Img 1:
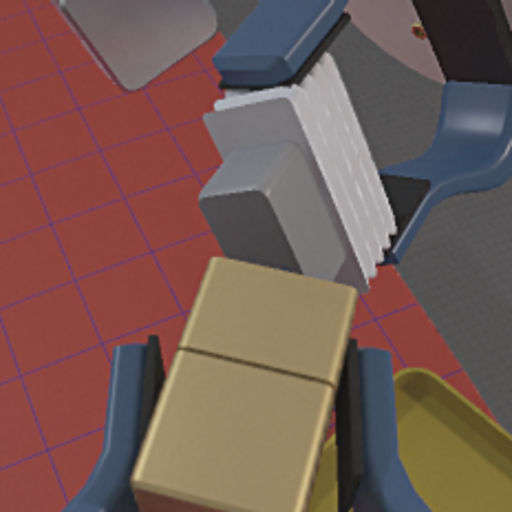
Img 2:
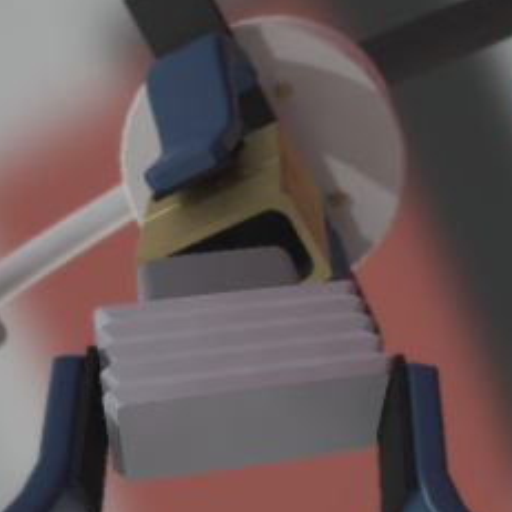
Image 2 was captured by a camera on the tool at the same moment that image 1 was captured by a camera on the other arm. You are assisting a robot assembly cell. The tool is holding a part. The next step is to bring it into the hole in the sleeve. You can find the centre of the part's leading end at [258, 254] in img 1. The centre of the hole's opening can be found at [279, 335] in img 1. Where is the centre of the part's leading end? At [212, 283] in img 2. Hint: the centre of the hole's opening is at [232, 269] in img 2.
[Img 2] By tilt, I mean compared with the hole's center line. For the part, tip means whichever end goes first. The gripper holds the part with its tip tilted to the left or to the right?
The tip is tilted to the left.
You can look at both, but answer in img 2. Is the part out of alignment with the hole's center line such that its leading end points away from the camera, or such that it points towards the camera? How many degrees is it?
towards, 3°
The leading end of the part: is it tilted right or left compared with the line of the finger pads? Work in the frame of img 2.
left
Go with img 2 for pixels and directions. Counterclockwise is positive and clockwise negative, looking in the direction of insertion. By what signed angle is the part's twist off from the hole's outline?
-29°
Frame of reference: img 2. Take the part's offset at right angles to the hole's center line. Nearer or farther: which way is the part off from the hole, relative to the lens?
Nearer
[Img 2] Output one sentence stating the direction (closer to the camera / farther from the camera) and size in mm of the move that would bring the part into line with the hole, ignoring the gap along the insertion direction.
Move it 6 mm farther from the camera.
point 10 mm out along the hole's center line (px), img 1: [293, 284]
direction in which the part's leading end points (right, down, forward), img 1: [-0.40, 0.74, -0.55]
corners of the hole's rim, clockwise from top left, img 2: [144, 266], [280, 203], [320, 273], [189, 329]
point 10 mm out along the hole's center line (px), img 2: [231, 298]
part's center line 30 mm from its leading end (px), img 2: [247, 403]
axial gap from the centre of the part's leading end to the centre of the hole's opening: 15 mm
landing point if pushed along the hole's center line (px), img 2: [216, 241]
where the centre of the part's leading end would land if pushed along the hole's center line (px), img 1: [234, 325]
